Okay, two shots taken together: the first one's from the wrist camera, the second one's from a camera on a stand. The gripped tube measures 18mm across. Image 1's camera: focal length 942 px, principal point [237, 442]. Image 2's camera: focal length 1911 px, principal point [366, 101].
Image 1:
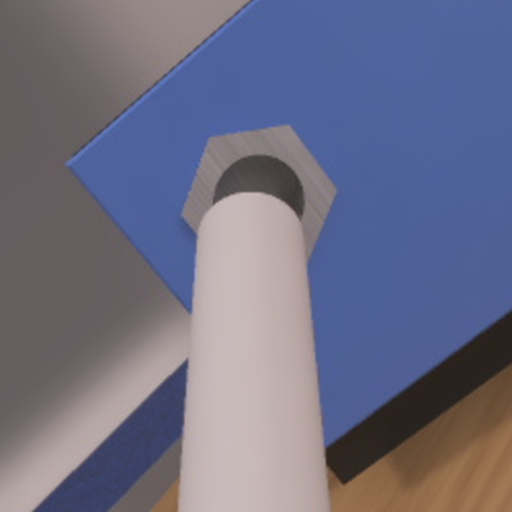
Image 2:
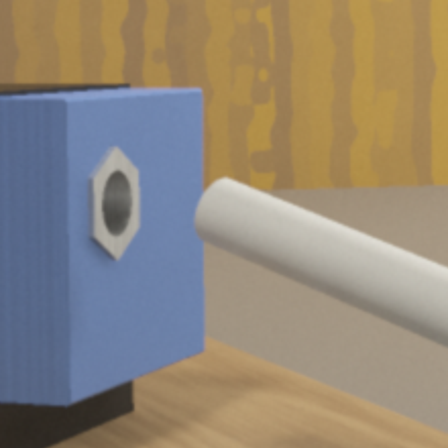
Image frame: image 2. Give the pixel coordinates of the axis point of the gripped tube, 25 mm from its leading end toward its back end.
[289, 240]
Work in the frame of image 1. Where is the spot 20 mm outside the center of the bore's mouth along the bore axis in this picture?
[264, 213]
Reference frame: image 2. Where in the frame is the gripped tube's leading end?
[217, 210]
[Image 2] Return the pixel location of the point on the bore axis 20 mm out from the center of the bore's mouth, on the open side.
[183, 205]
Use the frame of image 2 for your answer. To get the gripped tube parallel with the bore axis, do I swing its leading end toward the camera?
yes
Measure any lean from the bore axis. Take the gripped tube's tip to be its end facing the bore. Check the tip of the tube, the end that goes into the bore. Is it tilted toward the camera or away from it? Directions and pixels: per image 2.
Away from it
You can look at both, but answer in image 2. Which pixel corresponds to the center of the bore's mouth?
[117, 203]
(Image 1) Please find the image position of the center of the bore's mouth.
[258, 202]
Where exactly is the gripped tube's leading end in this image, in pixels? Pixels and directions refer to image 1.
[250, 241]
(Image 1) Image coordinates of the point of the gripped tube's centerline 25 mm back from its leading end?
[251, 325]
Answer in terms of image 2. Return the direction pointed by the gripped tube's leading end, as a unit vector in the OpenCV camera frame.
[-0.80, -0.29, 0.53]
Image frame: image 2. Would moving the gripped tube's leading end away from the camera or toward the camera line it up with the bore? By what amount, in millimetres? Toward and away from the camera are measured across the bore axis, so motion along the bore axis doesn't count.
away, 4.2 mm
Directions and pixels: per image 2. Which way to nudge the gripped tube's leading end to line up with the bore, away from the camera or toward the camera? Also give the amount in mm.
away, 4.2 mm
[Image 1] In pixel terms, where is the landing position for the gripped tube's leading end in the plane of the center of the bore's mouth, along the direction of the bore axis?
[244, 219]
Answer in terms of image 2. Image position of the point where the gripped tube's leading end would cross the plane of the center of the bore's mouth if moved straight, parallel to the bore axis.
[110, 207]
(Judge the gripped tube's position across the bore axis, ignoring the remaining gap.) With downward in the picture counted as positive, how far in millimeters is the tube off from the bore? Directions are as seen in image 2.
+1.2 mm
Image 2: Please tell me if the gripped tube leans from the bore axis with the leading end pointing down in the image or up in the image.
up
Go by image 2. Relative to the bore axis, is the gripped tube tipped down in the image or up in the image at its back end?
down
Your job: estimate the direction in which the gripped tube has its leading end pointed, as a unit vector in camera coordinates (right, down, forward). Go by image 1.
[0.00, -0.67, 0.75]
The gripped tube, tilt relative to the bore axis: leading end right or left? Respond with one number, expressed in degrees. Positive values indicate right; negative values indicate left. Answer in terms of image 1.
2
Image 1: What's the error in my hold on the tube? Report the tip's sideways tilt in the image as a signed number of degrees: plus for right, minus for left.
2°
